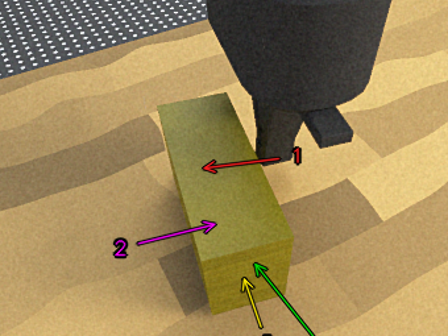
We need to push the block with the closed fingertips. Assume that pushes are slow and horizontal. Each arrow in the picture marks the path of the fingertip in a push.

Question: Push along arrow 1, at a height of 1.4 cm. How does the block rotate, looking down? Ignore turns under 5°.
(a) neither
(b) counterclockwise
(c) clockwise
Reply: b
